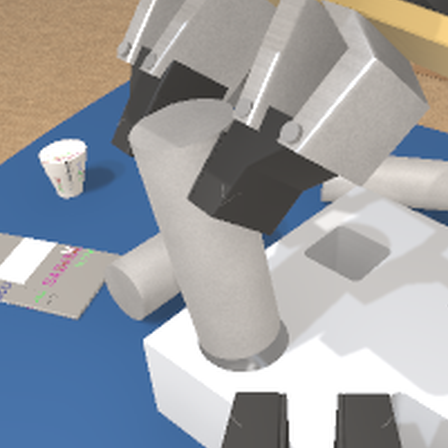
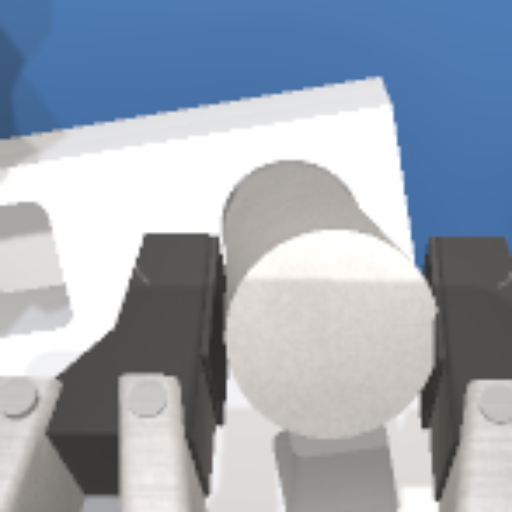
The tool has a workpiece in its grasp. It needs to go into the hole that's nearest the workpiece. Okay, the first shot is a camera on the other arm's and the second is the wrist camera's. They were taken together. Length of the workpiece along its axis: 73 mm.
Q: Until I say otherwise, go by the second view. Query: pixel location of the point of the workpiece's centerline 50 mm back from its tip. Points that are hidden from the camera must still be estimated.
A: (315, 290)

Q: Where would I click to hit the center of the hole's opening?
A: (291, 228)

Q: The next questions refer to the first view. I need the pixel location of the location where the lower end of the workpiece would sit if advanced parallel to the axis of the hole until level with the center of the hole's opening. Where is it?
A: (239, 339)

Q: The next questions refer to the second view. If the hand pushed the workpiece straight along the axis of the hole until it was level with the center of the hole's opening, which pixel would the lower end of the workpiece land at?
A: (291, 221)

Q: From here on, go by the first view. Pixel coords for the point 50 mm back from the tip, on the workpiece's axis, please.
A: (201, 197)

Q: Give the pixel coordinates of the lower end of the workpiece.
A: (239, 327)

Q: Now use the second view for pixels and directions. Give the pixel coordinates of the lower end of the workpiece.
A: (290, 229)

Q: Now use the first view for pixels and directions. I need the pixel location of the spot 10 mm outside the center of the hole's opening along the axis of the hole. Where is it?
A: (242, 315)

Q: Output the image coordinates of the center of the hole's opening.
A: (243, 337)

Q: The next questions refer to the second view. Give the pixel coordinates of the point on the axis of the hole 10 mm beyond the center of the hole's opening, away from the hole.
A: (289, 244)

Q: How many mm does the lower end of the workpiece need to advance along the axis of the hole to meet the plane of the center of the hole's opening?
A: 5.5 mm

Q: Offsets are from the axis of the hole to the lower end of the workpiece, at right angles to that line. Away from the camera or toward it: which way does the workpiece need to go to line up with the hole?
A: away

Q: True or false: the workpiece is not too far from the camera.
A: True
